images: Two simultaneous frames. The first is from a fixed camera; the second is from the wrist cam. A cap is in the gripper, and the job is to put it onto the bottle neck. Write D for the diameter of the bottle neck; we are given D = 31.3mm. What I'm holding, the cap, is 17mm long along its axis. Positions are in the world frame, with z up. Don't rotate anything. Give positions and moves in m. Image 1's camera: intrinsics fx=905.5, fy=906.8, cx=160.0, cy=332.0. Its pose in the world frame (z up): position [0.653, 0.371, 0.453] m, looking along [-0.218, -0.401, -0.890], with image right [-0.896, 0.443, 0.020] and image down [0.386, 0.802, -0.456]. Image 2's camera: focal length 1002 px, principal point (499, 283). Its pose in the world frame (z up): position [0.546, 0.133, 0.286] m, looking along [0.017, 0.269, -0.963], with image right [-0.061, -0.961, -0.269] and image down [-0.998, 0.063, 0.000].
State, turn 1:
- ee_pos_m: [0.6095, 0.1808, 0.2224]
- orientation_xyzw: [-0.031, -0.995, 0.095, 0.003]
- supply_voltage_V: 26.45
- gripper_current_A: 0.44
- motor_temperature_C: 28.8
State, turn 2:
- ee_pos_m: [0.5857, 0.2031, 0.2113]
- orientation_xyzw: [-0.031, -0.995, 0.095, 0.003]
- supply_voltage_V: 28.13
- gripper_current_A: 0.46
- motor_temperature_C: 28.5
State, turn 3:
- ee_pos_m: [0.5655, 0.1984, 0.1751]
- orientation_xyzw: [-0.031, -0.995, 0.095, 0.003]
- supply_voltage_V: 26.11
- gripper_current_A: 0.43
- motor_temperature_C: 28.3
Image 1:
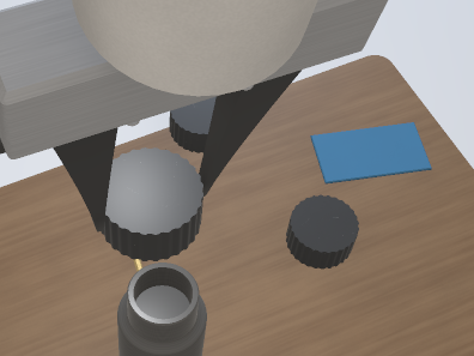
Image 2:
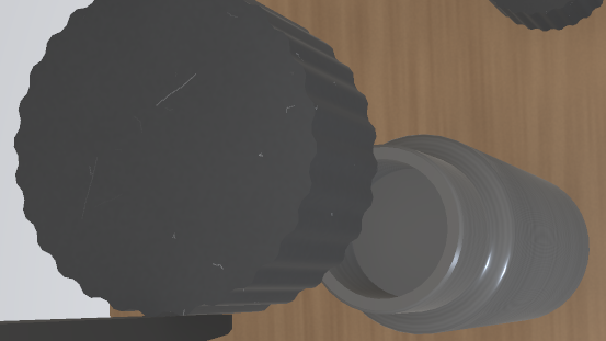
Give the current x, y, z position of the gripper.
[0.5655, 0.1984, 0.1751]
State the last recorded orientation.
[-0.031, -0.995, 0.095, 0.003]
